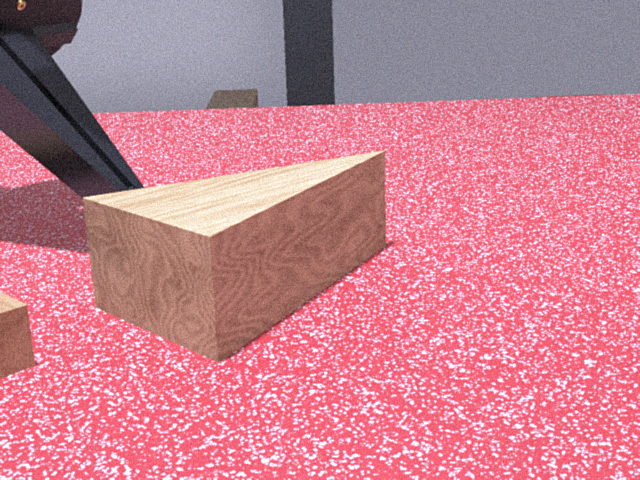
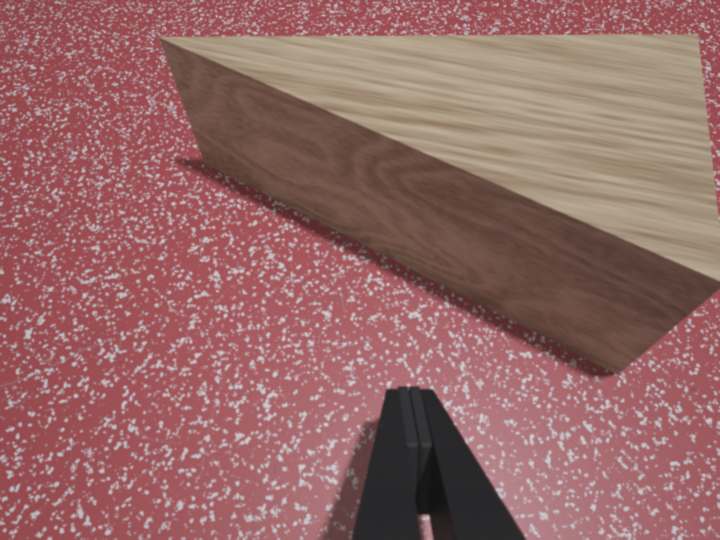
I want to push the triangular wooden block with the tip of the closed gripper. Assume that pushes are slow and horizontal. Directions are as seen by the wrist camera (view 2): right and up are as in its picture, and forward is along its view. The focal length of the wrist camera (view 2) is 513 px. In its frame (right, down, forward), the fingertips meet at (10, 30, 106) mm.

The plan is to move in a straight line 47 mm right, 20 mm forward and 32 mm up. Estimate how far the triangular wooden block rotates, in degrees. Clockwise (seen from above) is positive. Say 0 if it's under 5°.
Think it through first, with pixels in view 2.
The push goes from (407, 416) to (591, 263).
In view 2, it goes mostly right.
The center of mass is at (485, 169). Projected to the push's height, it's at (479, 188).
The push's line passes below the center of mass.
Pushing right, below the center of mass, turns it counterclockwise.
Answer: -20

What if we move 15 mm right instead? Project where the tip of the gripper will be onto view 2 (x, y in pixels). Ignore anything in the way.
(481, 416)

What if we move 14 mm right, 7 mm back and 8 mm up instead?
(481, 384)

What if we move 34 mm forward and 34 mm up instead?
(396, 257)

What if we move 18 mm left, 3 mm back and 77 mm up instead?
(321, 39)
